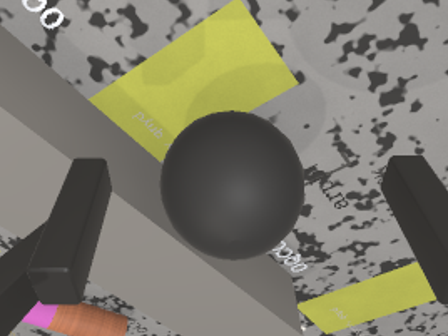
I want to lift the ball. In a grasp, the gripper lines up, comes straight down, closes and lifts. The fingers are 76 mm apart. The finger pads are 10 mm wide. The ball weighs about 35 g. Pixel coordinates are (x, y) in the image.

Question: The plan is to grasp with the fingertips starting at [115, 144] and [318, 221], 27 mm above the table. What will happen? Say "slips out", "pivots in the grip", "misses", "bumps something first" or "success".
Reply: success
